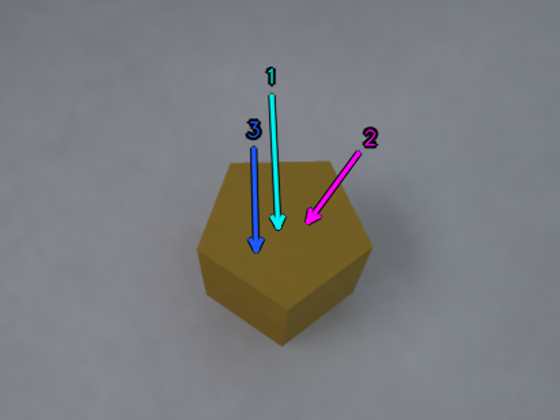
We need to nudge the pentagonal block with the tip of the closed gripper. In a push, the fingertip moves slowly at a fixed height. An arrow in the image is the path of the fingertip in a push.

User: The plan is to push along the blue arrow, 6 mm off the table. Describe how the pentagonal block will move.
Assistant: It slides, and turns counterclockwise by about 25° (seen from above).
